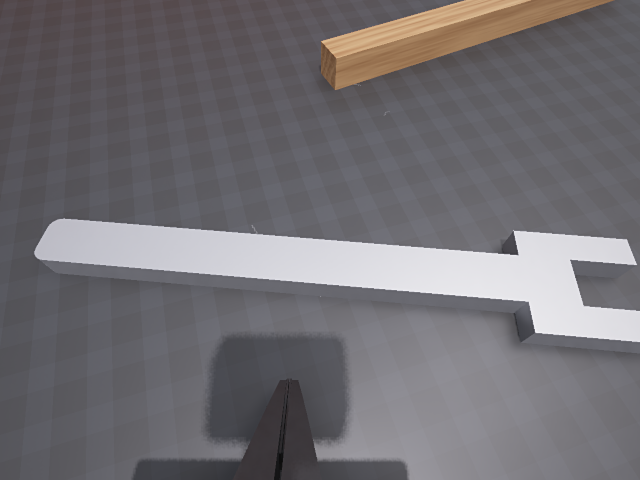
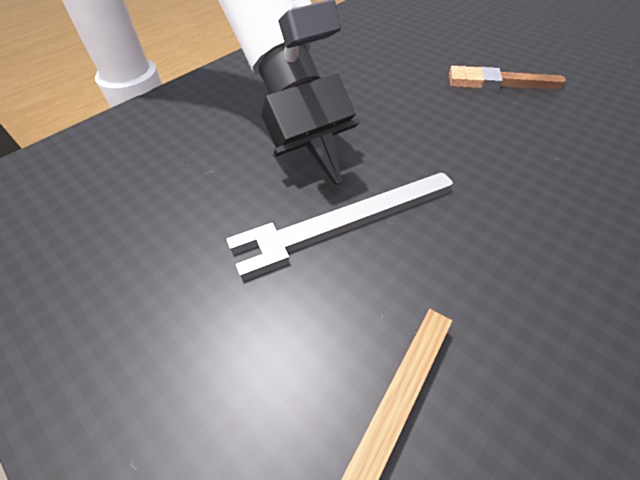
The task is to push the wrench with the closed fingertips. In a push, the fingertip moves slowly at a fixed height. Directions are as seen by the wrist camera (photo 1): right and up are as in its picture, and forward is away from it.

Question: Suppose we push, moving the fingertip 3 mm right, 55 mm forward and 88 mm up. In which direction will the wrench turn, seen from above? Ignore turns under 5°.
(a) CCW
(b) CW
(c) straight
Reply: b

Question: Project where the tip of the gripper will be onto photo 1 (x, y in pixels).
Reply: (303, 169)

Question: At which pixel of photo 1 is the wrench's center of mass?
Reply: (360, 271)

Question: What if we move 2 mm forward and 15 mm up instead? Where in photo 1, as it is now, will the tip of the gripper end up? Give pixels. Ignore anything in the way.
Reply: (290, 343)
